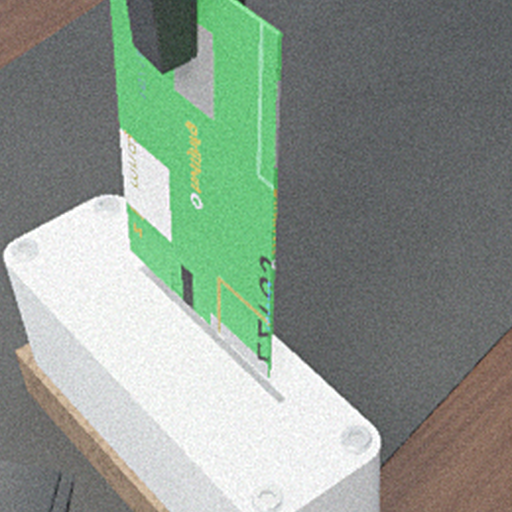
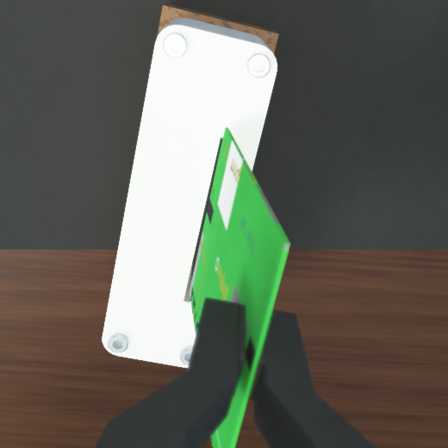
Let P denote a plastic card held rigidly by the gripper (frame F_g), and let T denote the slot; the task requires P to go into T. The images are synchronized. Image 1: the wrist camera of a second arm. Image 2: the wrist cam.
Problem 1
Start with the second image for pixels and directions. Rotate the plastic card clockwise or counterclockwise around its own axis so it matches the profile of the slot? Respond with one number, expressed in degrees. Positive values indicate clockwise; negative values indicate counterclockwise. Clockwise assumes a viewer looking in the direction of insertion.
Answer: 0
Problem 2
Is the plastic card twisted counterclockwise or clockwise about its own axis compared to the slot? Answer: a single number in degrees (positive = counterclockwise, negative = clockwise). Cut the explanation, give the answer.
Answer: 0
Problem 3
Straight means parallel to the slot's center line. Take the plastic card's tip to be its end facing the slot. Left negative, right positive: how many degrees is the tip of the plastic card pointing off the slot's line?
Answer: -6°
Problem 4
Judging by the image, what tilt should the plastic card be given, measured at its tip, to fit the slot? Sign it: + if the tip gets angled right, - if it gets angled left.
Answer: 6°
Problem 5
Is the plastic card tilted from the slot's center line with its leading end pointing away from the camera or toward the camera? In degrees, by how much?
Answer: Toward, 1 degree
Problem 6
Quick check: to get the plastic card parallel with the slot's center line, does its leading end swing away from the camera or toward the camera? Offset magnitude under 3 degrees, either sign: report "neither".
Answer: neither
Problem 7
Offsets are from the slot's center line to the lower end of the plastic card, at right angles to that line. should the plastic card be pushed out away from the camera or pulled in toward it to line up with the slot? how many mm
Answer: pushed out away from the camera, 4 mm
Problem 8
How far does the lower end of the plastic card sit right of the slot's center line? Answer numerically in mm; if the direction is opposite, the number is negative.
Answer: 1
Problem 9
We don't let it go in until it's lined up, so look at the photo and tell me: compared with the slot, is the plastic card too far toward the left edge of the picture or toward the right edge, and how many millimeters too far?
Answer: Toward the right edge, 1 mm
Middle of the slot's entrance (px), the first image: (209, 330)
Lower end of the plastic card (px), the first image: (196, 311)
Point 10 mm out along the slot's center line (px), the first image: (204, 301)
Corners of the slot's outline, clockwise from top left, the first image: (138, 269), (146, 265), (286, 398), (278, 403)
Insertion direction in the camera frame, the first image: [0.03, 0.64, 0.77]
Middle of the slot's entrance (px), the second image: (204, 224)
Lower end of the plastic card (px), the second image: (207, 213)
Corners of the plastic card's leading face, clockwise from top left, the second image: (224, 131), (227, 132), (192, 288), (190, 288)
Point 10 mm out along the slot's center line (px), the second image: (203, 235)
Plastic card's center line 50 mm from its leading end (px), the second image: (228, 288)
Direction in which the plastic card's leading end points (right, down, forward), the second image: [-0.15, -0.39, 0.91]
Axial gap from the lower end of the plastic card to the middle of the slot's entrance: 3 mm
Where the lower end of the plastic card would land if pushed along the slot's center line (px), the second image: (207, 210)
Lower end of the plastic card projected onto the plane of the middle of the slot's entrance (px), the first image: (198, 319)
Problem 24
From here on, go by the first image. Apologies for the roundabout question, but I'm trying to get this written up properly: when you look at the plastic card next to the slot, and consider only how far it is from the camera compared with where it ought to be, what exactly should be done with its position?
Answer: Move it closer to the camera
